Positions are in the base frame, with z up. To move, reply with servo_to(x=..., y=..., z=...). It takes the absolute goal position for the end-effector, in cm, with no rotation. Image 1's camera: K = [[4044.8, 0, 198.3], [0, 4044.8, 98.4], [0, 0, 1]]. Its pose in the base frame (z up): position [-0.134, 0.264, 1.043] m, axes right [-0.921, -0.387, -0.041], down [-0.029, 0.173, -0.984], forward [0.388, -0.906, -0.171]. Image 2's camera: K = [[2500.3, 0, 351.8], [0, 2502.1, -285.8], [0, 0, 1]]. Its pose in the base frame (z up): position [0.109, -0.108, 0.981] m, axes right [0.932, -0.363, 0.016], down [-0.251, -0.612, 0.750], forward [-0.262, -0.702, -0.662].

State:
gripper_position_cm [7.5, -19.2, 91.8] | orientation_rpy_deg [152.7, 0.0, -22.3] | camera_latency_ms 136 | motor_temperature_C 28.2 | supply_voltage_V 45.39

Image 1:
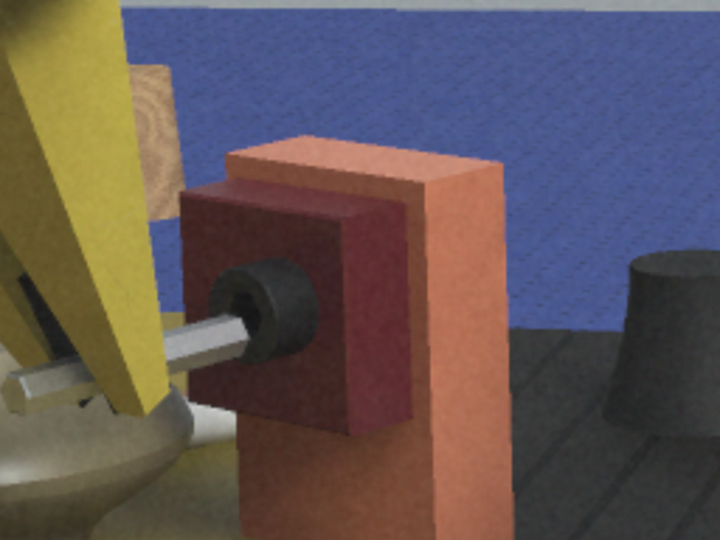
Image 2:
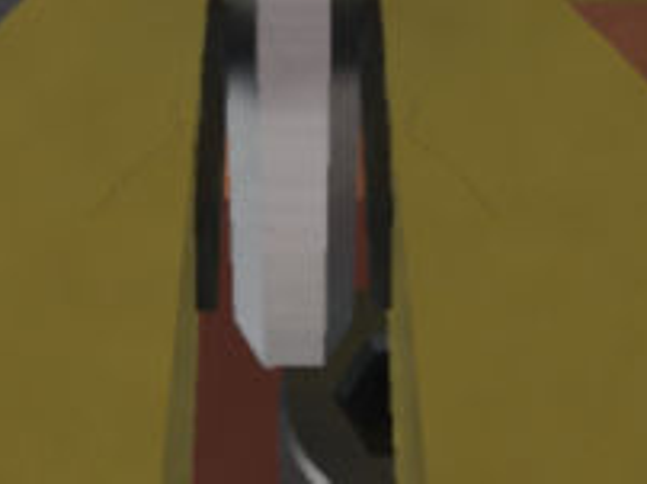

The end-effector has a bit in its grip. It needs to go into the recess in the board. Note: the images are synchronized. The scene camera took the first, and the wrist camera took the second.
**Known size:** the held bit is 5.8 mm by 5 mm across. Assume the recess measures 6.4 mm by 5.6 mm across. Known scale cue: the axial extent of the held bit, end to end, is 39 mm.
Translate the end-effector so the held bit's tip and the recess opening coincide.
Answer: servo_to(x=7.8, y=-20.1, z=91.8)

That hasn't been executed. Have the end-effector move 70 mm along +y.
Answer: servo_to(x=7.5, y=-12.2, z=91.8)
